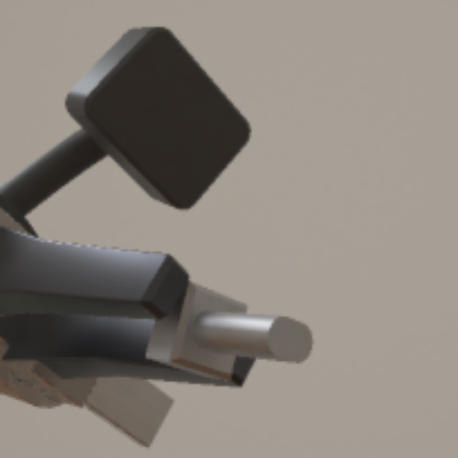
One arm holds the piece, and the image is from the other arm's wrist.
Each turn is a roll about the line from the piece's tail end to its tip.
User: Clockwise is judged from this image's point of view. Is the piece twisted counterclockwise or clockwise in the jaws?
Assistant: counterclockwise
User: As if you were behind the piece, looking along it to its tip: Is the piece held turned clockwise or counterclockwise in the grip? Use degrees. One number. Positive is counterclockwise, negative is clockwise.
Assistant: -17.7
